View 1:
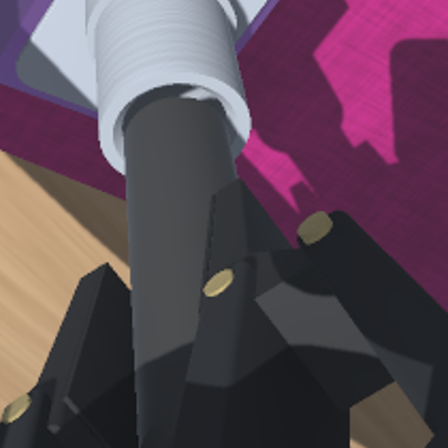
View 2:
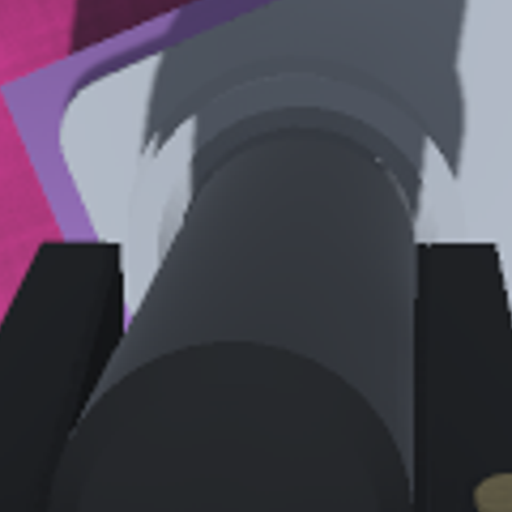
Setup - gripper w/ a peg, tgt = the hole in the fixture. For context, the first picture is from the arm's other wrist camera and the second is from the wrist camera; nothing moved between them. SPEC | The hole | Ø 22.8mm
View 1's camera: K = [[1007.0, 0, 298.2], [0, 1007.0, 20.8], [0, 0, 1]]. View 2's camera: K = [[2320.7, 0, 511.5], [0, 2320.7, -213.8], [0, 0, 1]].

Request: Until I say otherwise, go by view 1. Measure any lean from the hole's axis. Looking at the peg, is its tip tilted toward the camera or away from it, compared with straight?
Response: away
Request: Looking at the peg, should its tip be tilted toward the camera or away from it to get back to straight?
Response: toward
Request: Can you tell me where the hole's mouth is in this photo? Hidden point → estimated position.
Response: (175, 131)
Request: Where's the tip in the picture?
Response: (175, 135)
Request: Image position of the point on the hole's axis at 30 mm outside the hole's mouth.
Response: (190, 236)
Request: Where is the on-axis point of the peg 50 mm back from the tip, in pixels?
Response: (197, 300)
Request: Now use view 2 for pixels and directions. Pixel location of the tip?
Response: (299, 251)
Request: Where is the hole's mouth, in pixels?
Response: (298, 247)
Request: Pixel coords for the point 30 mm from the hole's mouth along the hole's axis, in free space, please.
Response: (304, 276)
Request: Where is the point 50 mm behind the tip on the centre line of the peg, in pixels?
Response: (264, 390)
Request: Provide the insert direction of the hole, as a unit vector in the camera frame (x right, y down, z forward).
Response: [-0.11, 0.12, 0.99]
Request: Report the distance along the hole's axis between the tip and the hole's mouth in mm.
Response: 1.4 mm
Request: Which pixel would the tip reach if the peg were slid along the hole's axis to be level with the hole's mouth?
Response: (298, 249)
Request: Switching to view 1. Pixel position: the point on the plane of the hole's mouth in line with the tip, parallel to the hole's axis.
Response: (175, 131)
